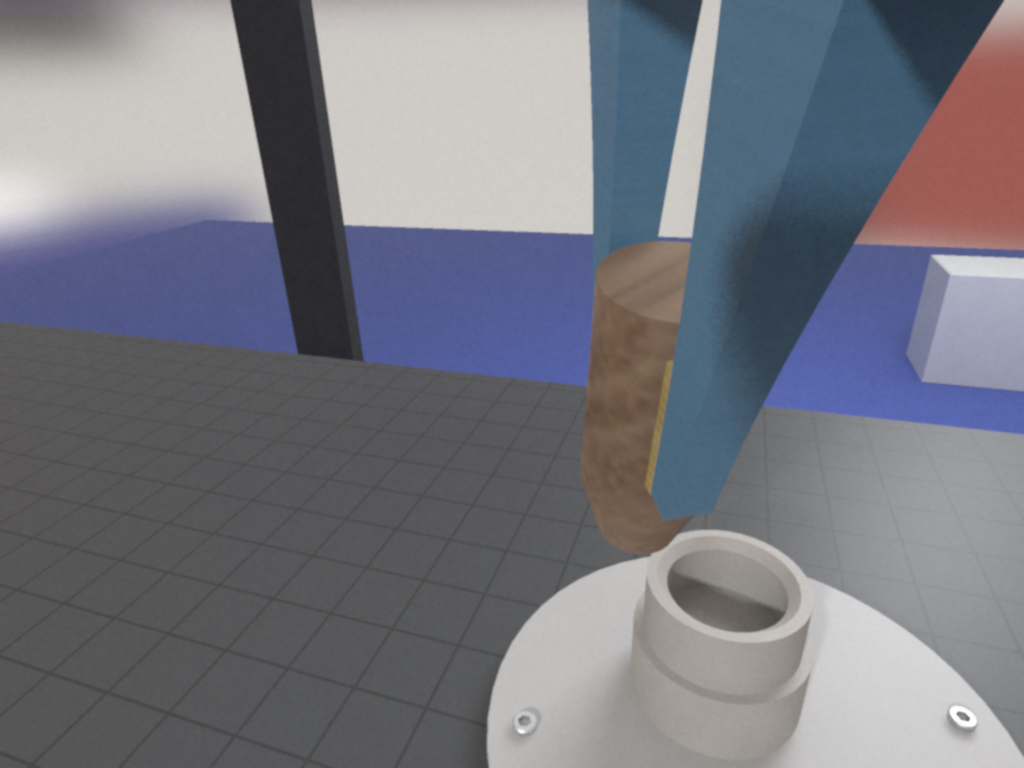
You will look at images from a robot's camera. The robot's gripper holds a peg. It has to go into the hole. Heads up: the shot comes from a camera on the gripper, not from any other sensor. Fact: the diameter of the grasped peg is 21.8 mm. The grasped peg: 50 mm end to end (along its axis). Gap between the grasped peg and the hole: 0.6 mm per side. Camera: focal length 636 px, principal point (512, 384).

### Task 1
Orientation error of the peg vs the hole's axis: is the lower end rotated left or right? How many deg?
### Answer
Left, 5°
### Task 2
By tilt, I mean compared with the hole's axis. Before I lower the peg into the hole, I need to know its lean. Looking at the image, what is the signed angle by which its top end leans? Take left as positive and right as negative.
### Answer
-5°
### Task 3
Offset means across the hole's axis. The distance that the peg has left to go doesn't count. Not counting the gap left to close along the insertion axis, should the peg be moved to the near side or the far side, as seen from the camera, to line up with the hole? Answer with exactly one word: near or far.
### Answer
far
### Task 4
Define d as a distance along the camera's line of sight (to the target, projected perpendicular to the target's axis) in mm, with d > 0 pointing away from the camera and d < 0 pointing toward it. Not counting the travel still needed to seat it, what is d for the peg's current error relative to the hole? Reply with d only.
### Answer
-9.2
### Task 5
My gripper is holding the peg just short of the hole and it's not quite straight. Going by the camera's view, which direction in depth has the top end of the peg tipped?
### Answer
Toward the camera
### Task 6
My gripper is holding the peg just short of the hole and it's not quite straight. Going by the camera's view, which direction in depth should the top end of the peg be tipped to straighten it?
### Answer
Away from the camera
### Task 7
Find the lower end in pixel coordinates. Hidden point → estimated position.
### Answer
(636, 522)
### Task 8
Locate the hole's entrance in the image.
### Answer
(727, 579)
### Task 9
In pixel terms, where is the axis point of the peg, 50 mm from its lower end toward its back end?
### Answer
(678, 280)
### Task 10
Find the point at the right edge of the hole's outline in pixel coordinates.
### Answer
(789, 591)
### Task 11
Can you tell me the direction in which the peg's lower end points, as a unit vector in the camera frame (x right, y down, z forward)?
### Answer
[0.01, 0.78, 0.63]
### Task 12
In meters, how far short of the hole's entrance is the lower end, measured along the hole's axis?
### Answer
0.0175 m
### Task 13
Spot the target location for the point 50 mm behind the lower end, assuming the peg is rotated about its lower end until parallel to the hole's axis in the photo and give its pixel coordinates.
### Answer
(653, 249)
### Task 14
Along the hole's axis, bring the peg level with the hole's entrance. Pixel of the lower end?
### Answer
(632, 595)
